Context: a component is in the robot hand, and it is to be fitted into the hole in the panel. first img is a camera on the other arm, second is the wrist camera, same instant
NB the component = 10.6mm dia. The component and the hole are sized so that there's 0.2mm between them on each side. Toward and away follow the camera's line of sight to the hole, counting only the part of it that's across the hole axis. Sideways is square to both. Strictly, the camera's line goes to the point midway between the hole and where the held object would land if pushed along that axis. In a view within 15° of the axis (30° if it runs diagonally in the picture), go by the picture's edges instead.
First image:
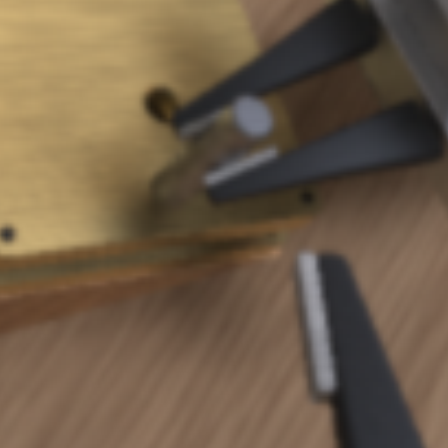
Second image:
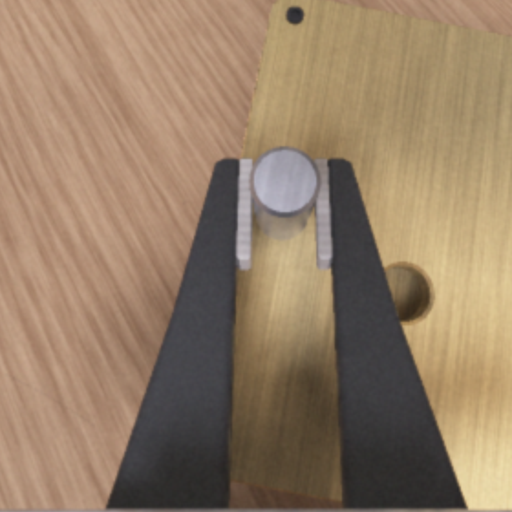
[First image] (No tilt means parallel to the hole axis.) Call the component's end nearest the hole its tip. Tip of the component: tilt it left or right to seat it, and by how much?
Right by 3°
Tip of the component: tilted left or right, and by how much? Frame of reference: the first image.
Left by 3°
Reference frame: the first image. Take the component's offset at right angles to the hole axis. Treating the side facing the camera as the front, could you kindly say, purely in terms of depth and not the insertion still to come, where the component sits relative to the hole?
In front of it
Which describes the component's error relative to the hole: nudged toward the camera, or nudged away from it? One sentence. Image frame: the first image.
It's nudged toward the camera.
